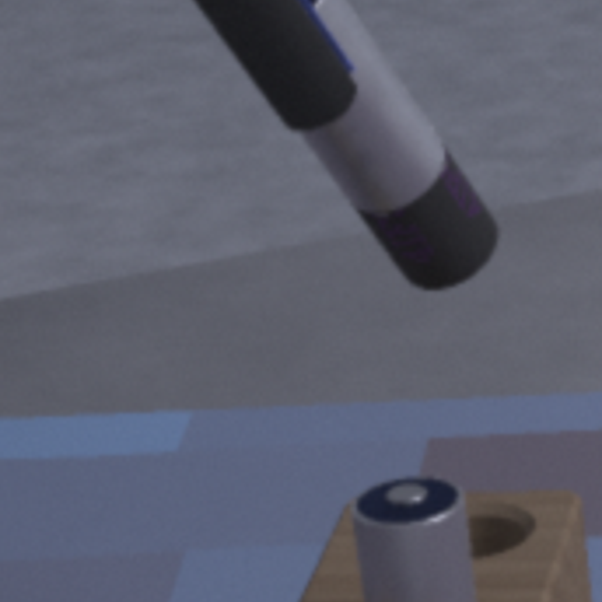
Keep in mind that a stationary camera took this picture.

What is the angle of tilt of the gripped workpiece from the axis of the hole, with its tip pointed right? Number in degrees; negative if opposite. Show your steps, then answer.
Tip at [450, 249]
30 mm back along its center line: [372, 138]
If it were straight, that would be at [430, 82]
The difference has a component of 63.6 px left
At about 6.12 px/mm, that's 63.6 / 6.12 = 10.4 mm
Its rear end leans asin(10.4 / 30) = 20° that way, so its tip points right
Final answer: 20
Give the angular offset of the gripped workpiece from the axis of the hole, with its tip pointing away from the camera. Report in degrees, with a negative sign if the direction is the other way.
26
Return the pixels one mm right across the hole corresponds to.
5.7
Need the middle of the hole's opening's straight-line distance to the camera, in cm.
56.6 cm
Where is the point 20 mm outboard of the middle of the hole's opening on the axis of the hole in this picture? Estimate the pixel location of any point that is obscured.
[459, 428]
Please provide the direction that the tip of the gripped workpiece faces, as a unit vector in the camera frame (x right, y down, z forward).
[0.29, 0.56, 0.78]
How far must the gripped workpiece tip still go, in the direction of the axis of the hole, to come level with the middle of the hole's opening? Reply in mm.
53.7 mm
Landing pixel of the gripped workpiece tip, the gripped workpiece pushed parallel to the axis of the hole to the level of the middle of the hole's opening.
[483, 528]
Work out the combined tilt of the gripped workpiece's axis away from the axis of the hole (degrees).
32°
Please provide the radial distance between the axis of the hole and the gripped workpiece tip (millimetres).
2.2 mm
